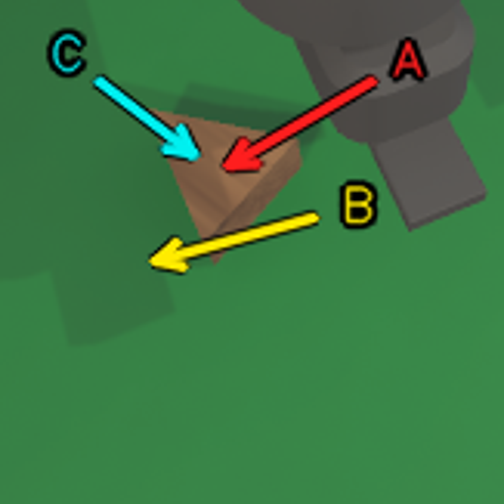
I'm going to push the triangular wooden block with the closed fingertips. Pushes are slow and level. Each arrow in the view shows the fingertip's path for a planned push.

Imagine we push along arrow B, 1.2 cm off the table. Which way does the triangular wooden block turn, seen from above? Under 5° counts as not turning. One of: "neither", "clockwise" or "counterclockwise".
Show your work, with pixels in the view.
The push goes from (314, 217) to (156, 261).
In the view, it goes mostly left.
The center of mass is at (220, 174).
The push's line passes below the center of mass.
Pushing left, below the center of mass, turns it clockwise.
Answer: clockwise
